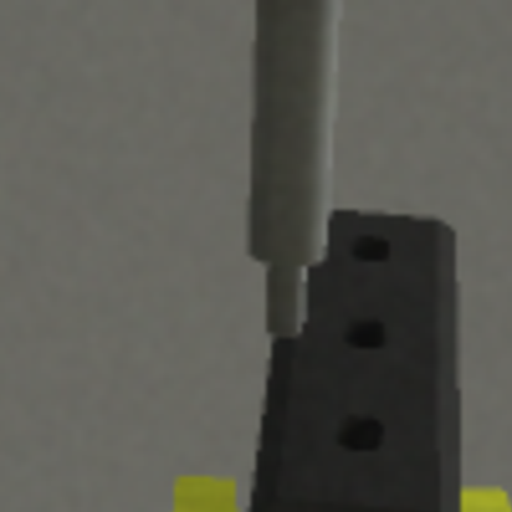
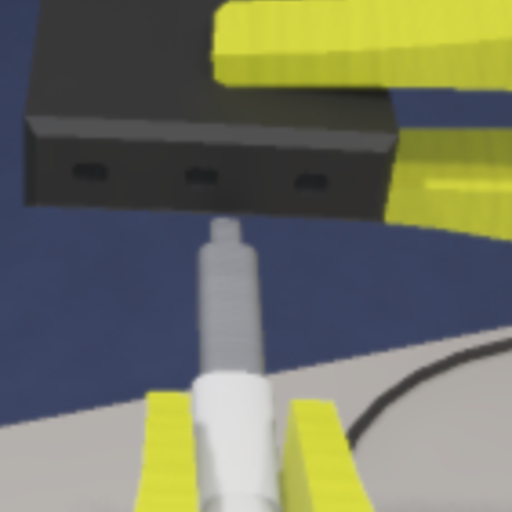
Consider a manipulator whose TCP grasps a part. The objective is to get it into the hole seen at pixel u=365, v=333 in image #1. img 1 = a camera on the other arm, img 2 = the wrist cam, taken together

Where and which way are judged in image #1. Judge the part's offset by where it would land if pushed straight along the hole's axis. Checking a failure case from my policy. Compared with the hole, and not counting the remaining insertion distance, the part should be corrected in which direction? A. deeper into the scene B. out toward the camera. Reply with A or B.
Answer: A

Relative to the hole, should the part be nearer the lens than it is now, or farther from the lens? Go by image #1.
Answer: Farther

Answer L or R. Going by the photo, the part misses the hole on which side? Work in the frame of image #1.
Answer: L

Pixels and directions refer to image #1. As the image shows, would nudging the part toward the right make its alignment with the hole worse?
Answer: No

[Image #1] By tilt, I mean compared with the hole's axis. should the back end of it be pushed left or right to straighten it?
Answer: right

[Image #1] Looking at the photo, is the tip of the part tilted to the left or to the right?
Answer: To the right.

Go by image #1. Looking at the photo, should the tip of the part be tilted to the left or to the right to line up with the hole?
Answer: To the left.
